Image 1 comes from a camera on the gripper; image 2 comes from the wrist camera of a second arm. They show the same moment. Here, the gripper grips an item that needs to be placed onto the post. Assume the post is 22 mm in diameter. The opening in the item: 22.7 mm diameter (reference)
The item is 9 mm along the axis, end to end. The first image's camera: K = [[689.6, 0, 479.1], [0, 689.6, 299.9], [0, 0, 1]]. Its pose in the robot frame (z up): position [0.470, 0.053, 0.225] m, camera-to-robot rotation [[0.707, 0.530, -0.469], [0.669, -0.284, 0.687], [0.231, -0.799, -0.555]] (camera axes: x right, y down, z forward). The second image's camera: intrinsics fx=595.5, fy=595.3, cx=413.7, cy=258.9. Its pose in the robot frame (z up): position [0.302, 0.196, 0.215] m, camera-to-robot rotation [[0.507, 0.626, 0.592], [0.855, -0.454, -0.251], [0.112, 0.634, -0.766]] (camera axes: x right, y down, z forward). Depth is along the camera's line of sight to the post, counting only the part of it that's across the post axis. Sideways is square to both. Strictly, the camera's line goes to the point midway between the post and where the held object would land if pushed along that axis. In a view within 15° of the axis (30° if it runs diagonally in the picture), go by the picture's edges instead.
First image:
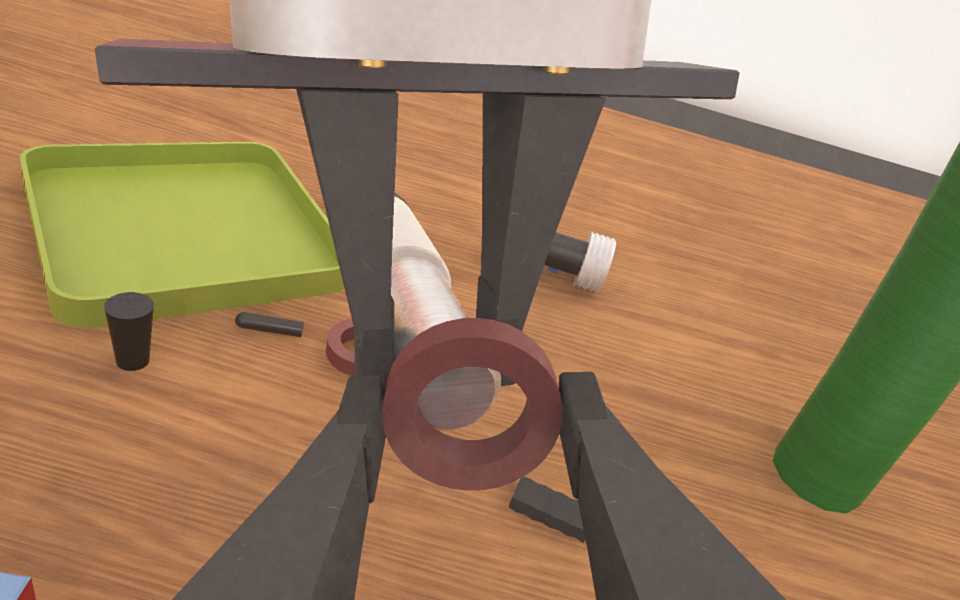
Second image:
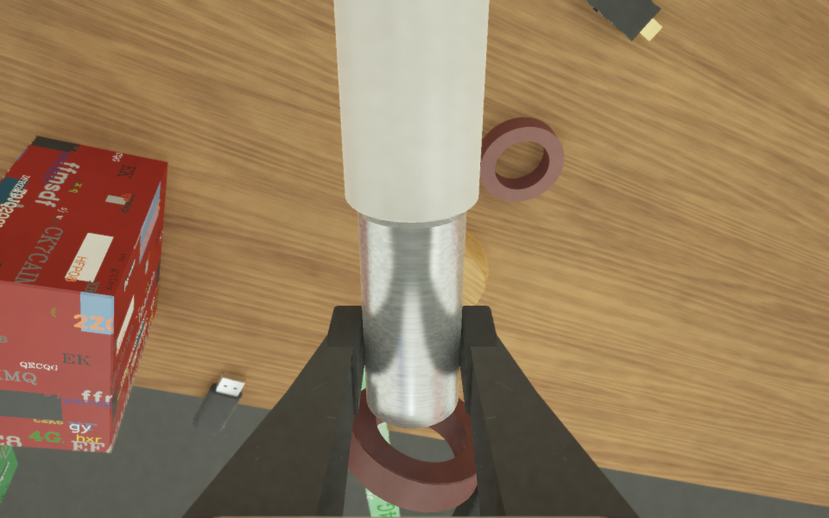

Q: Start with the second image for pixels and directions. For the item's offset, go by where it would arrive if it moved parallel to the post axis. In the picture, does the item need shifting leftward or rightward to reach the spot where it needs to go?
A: It needs shifting leftward.

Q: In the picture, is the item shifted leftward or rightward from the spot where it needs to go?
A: It's shifted rightward.

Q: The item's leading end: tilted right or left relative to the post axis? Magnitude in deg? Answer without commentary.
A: 16 deg right

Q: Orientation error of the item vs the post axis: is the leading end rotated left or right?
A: right

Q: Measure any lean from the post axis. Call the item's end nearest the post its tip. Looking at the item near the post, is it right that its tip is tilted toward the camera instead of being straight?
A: No

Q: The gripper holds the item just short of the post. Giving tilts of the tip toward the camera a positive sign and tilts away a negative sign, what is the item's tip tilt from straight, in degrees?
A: -2°
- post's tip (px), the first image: (454, 394)
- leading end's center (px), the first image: (472, 394)
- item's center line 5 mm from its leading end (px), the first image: (472, 407)
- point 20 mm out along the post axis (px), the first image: (482, 452)
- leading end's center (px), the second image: (421, 425)
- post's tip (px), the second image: (412, 401)
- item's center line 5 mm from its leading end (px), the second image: (415, 441)
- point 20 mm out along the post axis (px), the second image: (412, 461)
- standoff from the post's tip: 4.9 mm
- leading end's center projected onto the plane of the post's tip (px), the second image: (421, 410)
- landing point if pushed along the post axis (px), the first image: (465, 381)

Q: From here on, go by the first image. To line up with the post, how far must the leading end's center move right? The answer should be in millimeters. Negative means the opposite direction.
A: -3.3

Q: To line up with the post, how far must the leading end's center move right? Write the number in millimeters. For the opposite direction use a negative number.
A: -3.3
